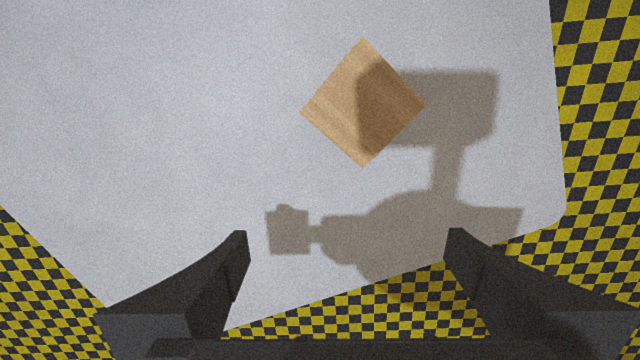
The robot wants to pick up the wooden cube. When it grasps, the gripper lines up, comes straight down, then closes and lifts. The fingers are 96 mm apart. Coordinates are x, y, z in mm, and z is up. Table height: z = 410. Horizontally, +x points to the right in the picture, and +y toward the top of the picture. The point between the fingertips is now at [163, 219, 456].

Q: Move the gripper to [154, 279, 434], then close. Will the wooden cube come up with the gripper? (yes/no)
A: yes

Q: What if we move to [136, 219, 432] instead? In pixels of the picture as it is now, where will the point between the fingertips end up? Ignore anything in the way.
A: [296, 218]

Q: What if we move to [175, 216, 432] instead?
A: [364, 224]

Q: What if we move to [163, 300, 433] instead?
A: [349, 65]

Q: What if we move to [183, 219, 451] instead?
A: [384, 239]

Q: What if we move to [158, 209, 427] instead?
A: [334, 227]

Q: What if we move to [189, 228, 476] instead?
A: [417, 256]

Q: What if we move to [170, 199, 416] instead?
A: [350, 232]

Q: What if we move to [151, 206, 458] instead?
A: [321, 267]
